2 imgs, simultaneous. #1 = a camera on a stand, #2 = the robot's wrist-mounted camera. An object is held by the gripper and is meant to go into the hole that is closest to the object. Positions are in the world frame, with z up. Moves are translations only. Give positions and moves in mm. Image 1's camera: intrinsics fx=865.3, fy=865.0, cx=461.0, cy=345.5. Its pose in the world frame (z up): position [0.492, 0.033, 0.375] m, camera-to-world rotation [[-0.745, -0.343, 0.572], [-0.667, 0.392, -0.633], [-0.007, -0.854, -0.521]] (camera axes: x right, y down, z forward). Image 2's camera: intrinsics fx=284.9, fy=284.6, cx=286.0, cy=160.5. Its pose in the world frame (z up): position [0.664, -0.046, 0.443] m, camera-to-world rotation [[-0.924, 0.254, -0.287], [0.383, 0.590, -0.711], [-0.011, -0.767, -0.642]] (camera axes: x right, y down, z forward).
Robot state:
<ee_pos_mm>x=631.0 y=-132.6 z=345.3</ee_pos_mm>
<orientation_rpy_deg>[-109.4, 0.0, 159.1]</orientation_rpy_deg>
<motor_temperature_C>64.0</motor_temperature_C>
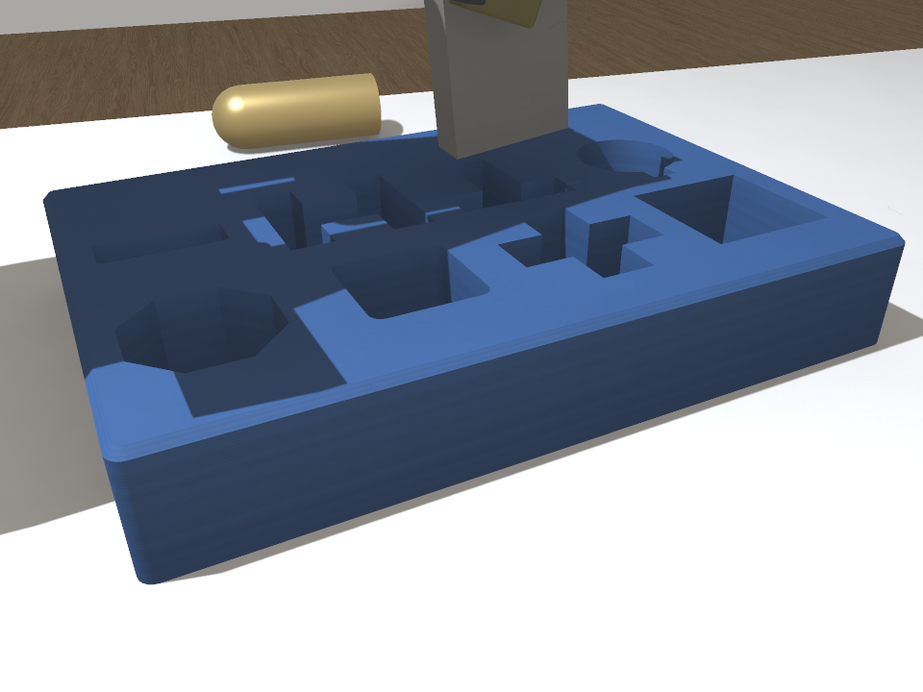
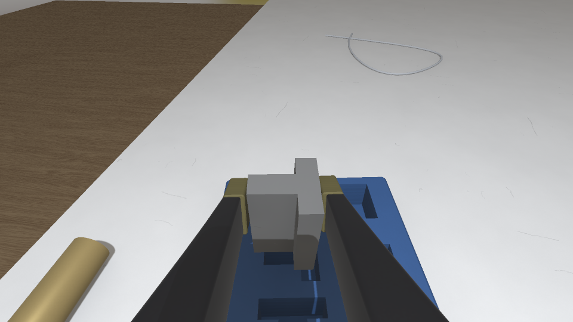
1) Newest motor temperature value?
64.0 C
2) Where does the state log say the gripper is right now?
x=631.0 y=-132.6 z=345.3
